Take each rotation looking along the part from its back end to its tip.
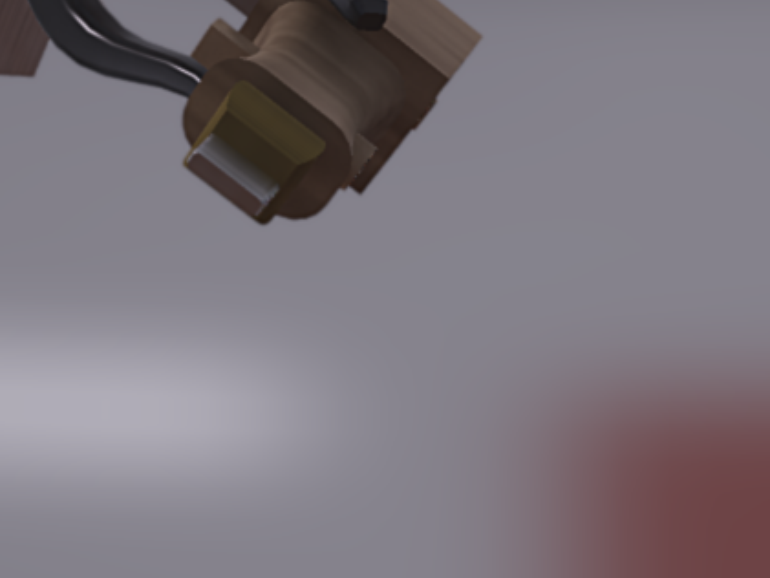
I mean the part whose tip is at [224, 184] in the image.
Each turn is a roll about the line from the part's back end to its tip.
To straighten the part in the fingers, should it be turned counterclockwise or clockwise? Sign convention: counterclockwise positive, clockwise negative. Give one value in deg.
-8
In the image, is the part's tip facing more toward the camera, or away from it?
Toward
